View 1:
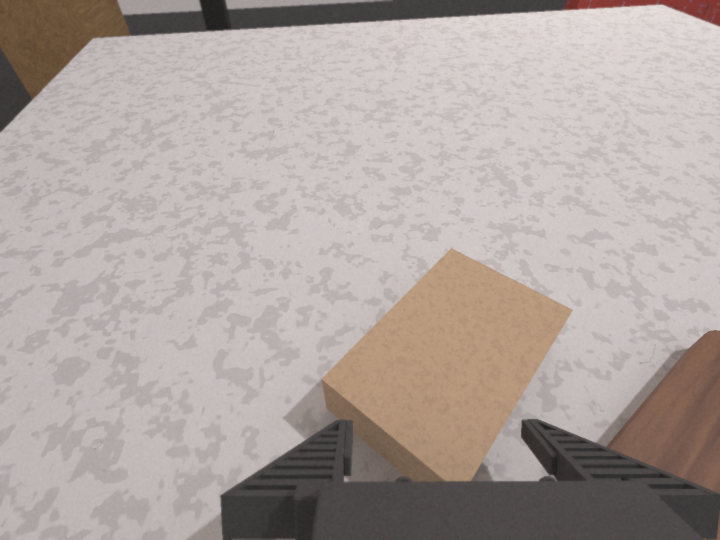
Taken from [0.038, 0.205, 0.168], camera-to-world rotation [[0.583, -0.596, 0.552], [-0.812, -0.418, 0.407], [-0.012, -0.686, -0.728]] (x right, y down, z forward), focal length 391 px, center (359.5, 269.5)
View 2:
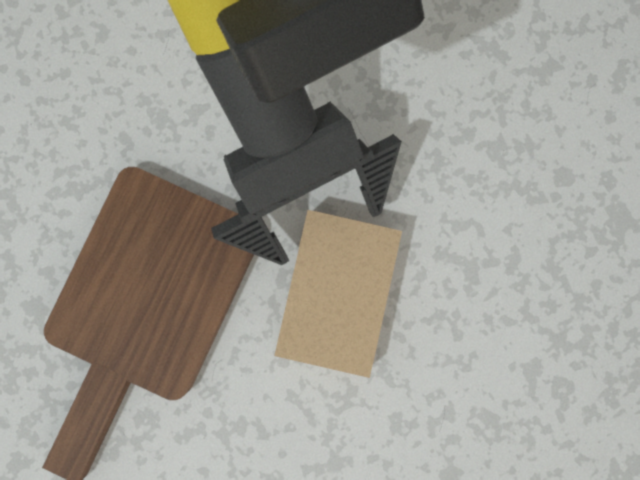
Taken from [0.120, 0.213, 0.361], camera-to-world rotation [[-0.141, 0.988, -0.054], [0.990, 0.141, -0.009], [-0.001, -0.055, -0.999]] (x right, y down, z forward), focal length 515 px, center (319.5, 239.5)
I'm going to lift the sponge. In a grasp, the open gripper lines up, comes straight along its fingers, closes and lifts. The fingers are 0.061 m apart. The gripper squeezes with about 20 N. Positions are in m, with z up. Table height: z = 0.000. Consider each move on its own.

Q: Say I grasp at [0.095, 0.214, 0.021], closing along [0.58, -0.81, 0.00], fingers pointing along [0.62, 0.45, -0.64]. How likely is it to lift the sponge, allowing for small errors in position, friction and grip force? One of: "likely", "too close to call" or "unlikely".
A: unlikely

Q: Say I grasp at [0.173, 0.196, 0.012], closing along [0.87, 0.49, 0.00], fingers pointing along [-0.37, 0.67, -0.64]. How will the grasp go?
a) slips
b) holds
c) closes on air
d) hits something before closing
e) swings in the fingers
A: a
